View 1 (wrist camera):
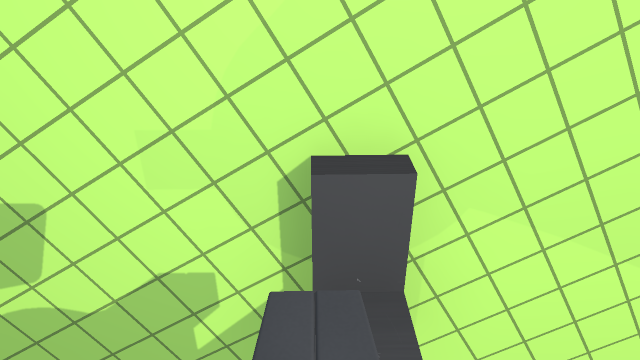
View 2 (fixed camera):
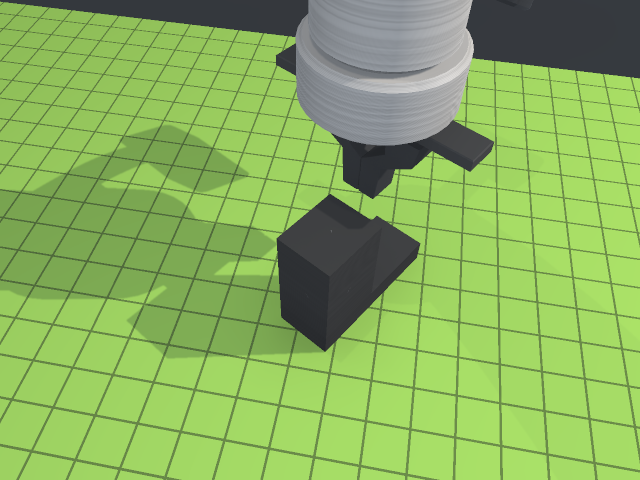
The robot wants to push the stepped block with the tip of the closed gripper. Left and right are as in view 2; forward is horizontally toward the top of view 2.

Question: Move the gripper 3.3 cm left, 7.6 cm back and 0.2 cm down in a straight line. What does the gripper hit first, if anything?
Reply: The stepped block
